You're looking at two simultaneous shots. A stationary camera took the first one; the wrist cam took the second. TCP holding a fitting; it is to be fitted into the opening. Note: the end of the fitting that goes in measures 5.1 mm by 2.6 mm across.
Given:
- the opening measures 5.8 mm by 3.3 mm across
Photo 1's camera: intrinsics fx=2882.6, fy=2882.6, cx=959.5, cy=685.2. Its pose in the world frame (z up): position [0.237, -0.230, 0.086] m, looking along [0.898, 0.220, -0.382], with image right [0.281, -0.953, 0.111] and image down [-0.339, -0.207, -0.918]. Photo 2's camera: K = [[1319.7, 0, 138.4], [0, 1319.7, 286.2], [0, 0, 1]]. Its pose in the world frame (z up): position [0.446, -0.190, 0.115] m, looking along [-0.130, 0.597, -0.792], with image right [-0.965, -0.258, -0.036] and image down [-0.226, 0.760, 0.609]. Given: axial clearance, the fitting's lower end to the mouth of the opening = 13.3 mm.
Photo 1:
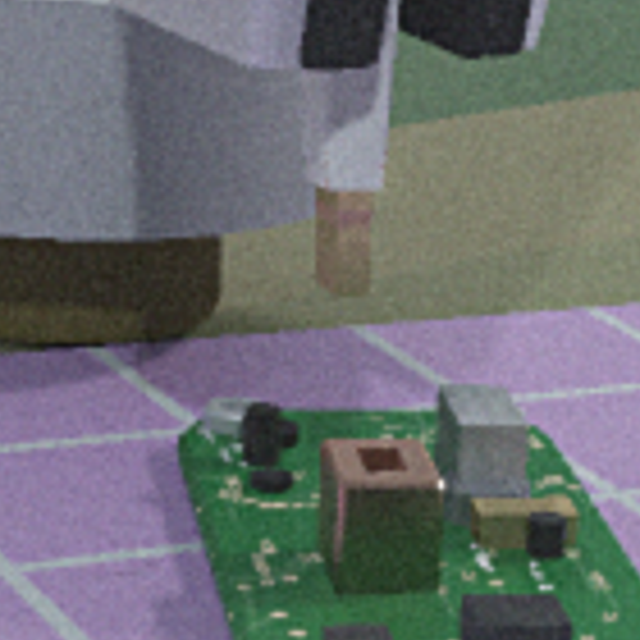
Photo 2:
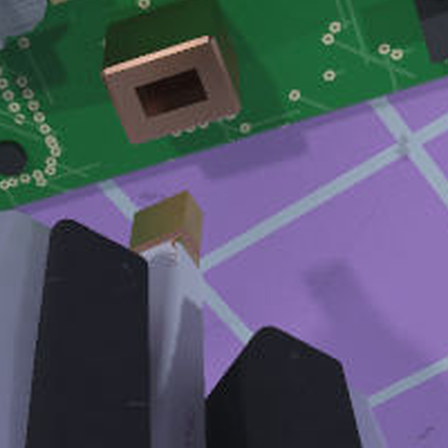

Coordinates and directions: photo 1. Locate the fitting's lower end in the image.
[341, 288]
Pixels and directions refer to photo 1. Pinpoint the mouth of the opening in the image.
[382, 459]
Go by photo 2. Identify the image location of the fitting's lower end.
[168, 211]
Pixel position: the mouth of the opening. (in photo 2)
[171, 93]
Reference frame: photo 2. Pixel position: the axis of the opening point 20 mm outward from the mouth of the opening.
[166, 222]
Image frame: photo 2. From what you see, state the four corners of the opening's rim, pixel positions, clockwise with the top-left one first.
[133, 87], [195, 67], [208, 99], [147, 118]
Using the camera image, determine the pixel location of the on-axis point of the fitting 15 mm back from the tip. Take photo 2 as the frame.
[154, 329]
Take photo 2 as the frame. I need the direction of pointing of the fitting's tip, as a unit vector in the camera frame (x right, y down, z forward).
[0.09, -0.62, 0.78]
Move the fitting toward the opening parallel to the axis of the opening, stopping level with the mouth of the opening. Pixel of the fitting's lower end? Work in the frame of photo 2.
[171, 128]
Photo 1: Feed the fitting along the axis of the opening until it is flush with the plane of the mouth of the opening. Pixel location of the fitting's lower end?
[336, 454]
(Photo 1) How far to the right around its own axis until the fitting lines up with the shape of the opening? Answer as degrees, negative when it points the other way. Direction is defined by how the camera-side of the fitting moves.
-10
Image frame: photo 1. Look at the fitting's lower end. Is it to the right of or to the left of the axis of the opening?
Left
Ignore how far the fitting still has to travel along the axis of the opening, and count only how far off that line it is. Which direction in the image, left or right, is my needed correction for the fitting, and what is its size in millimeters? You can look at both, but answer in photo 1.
Right, 3.5 mm
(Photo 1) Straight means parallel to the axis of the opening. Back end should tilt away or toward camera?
toward
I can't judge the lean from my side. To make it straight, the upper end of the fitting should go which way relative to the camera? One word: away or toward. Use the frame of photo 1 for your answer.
toward
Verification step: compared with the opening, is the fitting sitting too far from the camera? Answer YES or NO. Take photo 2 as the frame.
YES
